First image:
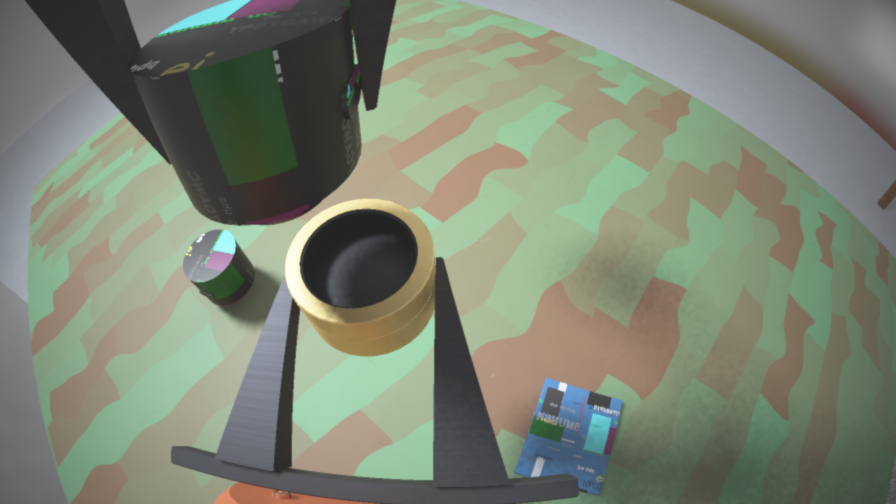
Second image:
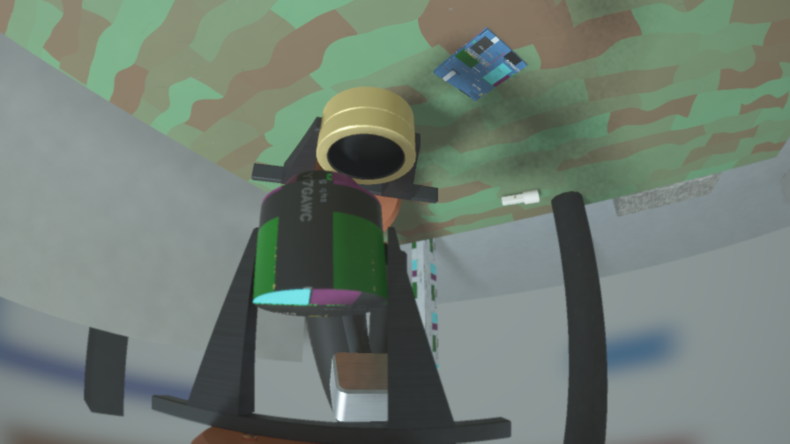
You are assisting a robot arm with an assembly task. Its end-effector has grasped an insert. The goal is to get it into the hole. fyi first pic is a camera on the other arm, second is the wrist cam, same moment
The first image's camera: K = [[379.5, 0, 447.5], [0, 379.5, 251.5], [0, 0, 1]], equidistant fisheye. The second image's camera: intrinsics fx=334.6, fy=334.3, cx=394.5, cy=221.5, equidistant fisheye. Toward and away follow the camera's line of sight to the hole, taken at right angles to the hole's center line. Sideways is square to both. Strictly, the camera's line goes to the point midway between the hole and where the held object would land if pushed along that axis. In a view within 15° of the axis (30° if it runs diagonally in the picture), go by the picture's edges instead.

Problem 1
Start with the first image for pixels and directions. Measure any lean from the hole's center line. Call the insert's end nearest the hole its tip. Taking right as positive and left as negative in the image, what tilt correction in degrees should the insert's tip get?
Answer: 4°

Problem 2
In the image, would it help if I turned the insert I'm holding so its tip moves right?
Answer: Yes

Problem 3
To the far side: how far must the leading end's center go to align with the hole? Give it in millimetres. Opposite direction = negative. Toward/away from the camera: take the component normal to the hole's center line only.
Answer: -13.8

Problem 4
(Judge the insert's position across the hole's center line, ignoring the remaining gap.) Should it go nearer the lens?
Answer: Yes
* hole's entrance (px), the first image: [357, 253]
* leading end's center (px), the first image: [279, 182]
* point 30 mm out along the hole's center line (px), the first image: [333, 176]
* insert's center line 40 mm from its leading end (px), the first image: [241, 39]
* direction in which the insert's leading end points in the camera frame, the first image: [-0.07, 0.61, 0.79]
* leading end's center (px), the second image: [321, 191]
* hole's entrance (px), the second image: [365, 158]
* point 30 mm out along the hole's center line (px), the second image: [363, 219]
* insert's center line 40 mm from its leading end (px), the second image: [320, 293]
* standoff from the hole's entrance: 23.1 mm
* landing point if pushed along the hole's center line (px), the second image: [327, 144]
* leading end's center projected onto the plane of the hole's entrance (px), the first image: [304, 237]
